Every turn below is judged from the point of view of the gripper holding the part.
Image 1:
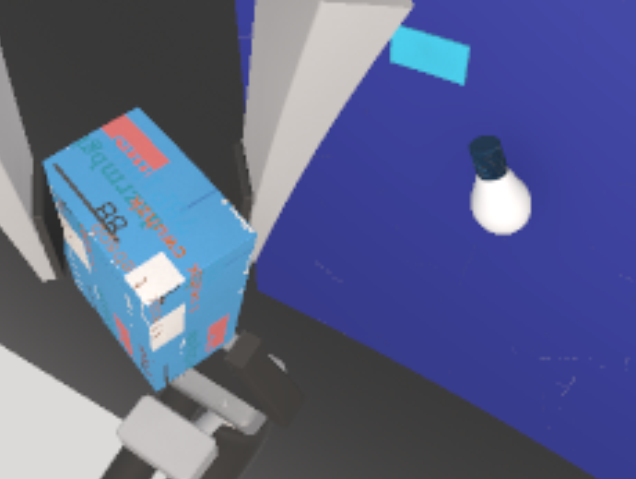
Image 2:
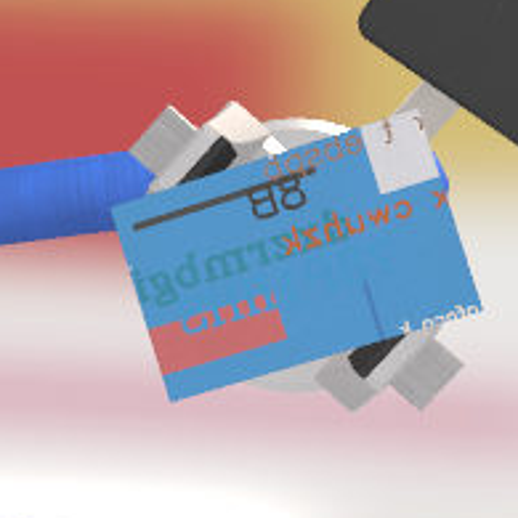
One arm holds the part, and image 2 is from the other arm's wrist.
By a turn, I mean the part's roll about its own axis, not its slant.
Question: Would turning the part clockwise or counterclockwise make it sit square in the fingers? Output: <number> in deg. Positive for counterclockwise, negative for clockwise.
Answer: -31

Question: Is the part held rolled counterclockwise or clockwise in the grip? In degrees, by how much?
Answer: Counterclockwise, 31 degrees

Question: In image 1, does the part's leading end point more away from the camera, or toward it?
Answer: Away
